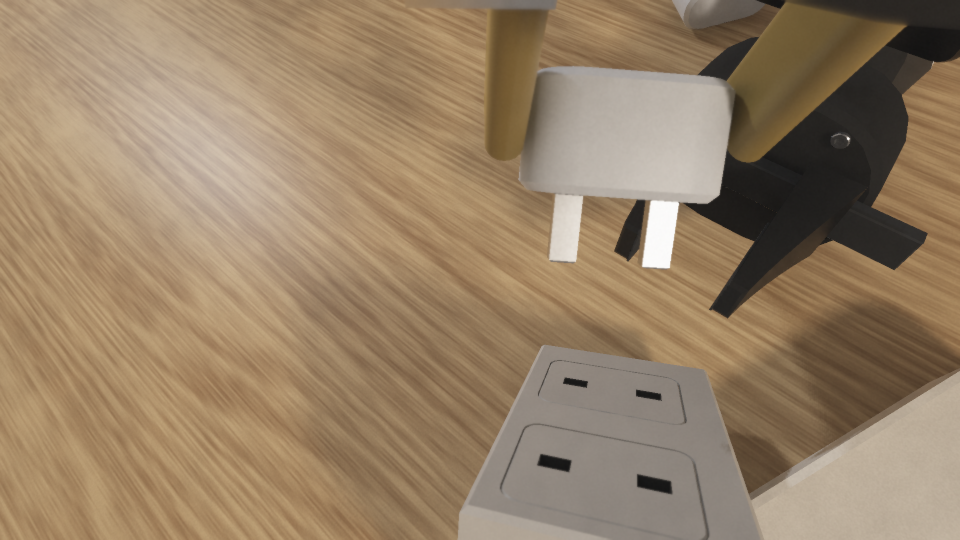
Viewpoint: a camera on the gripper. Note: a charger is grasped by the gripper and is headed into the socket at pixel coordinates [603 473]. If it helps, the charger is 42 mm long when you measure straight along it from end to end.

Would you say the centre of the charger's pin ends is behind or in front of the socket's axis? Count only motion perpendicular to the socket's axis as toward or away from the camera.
behind

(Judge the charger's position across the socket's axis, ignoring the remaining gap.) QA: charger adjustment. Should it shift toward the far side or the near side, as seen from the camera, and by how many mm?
Near side, 16.1 mm

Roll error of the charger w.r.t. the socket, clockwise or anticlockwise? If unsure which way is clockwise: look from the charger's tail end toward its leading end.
anticlockwise

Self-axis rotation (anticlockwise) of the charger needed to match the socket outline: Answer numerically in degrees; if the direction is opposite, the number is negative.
-17

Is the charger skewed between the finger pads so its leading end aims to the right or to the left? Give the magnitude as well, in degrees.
left, 4 degrees

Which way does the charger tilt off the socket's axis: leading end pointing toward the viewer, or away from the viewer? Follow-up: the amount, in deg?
toward, 2 degrees

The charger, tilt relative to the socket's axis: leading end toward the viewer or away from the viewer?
toward
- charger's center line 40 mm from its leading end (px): (628, 88)
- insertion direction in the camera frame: [-0.06, 0.97, 0.22]
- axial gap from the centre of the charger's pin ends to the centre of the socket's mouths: 44.4 mm
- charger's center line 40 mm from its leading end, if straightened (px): (627, 87)
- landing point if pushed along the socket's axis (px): (587, 433)
